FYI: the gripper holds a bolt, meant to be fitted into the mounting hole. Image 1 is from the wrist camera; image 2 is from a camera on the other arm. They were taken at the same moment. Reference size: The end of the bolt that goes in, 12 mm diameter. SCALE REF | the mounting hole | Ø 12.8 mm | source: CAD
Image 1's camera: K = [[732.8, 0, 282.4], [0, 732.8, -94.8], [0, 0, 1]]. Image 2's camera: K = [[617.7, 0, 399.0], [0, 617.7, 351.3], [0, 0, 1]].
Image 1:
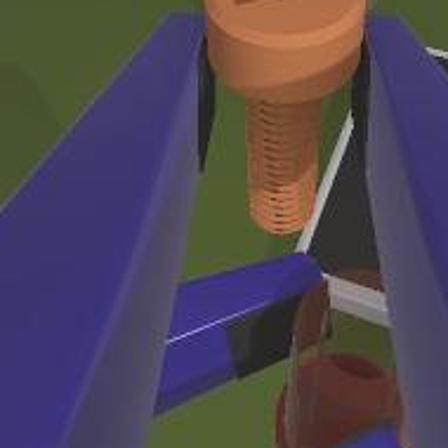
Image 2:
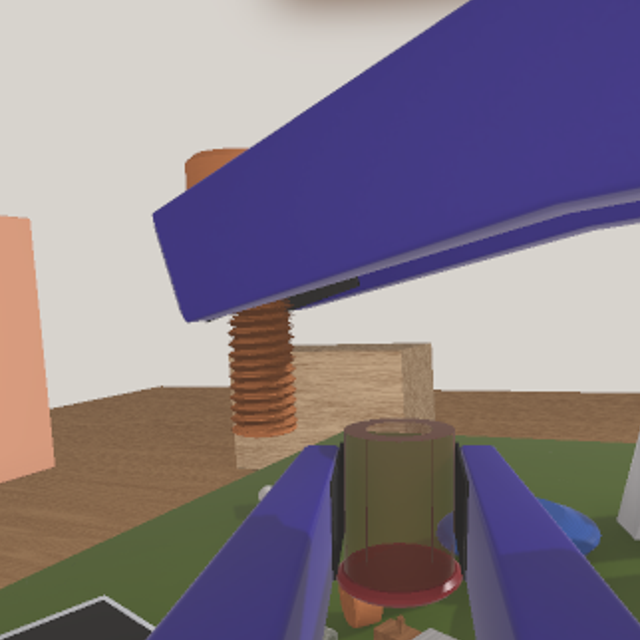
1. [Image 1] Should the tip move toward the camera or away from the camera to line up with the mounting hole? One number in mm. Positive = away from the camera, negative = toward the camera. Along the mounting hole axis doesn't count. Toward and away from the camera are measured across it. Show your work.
Image 1: tip at (281, 205), mounting hole at (363, 334)
Image 2: tip at (265, 429), mounting hole at (399, 428)
Let g be the gap along the axis, d the offset away from image 1's camera, and s the offset to the right in image 1
s ≈ -15.6 mm
In image 1 it looks 15.1 mm out along the axis: 0.5 g + 0.86 d + 0.1 s = 15.1
In image 2 it looks -0.2 mm out along the axis: 0.98 g + 0.11 d + 0.18 s = -0.2
Solving: g = 0.5 mm, d = 19.1 mm
Answer: -19.1
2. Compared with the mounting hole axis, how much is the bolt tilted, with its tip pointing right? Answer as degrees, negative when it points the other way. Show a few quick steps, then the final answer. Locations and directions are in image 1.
Tip at (281, 205)
30 mm back along its center line: (283, 78)
If it were straight, that would be at (291, 78)
The difference has a component of 8.0 px left
At about 6.51 px/mm, that's 8.0 / 6.51 = 1.2 mm
Its tail end leans asin(1.2 / 30) = 2° that way, so its tip points right
Answer: +2
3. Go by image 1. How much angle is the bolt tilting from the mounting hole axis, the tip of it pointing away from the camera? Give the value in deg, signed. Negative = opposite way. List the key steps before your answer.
Tip at (281, 205)
30 mm back along its center line: (283, 78)
If it were straight, that would be at (291, 78)
The difference has a component of 1.7 px toward the camera
At about 4.65 px/mm, that's 1.7 / 4.65 = 0.4 mm
Its tail end leans asin(0.4 / 30) = 1° that way, so its tip points away from the camera
Answer: +1
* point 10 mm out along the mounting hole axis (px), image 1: (371, 294)
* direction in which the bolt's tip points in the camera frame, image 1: [-0.01, 0.86, 0.51]
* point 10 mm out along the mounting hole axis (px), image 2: (399, 376)
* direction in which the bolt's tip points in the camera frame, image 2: [0.01, 0.99, 0.13]
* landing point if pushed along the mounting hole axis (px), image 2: (265, 433)
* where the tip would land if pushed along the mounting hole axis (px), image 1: (281, 207)
